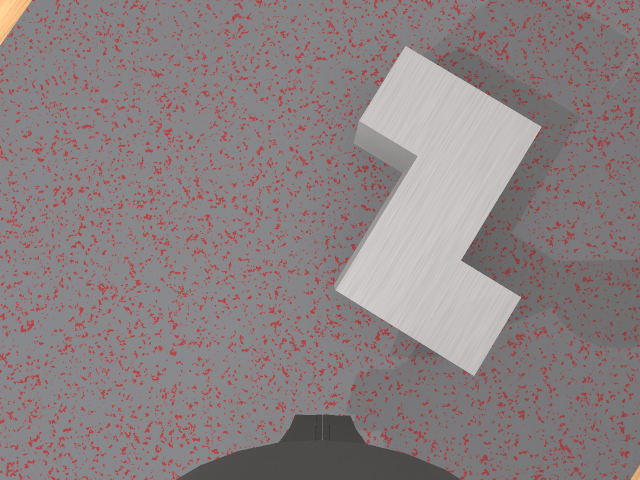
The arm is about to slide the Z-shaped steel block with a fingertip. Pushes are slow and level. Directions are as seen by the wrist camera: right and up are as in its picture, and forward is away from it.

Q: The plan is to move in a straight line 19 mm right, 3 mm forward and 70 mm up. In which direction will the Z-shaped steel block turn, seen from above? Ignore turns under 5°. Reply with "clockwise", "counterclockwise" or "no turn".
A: clockwise

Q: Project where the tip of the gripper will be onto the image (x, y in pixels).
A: (385, 192)

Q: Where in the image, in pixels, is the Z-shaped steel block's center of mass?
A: (429, 212)

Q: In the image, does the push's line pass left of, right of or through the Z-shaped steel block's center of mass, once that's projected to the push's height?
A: Left of it

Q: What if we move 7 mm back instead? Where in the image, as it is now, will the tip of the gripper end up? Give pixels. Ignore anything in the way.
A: (322, 442)

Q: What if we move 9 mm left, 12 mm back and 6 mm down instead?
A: (288, 471)

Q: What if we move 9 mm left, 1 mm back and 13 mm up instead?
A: (290, 386)

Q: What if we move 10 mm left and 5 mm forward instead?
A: (290, 424)

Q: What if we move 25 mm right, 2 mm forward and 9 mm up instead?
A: (407, 398)
